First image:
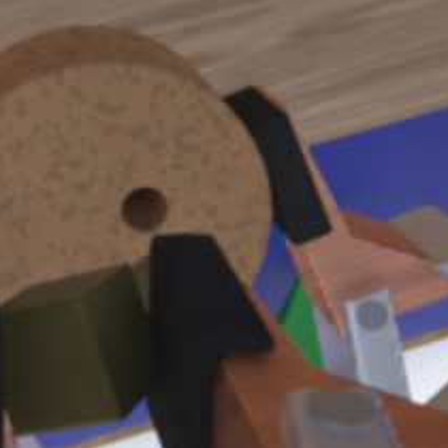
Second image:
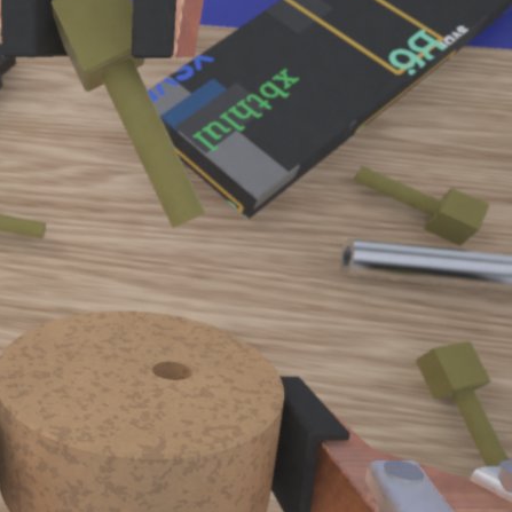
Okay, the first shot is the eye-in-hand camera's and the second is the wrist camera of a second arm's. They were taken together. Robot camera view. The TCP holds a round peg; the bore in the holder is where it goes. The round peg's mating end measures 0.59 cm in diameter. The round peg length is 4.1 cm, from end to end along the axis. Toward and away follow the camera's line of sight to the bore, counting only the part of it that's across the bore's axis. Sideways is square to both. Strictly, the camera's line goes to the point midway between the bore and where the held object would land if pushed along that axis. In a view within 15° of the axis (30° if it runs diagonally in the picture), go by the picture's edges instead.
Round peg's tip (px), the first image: (187, 256)
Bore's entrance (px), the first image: (145, 210)
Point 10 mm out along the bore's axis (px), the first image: (159, 239)
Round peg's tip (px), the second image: (188, 220)
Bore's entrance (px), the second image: (172, 368)
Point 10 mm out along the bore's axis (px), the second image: (175, 315)
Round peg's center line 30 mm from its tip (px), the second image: (110, 56)
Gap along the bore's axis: 25.0 mm
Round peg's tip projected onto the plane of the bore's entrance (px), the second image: (178, 356)
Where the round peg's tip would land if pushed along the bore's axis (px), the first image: (147, 178)

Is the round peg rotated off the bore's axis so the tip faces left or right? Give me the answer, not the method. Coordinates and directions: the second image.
Right

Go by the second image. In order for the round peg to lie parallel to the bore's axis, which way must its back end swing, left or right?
Right

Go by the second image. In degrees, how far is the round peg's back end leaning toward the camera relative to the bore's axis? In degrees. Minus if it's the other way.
-15

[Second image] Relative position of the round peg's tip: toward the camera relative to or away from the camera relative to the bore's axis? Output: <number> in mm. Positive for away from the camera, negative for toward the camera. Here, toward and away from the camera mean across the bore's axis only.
+4.7

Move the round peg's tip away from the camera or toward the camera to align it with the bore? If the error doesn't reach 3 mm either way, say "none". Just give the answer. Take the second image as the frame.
Toward

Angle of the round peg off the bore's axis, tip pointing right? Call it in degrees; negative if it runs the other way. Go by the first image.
+24

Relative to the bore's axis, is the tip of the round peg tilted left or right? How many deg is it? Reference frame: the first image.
Right, 24°
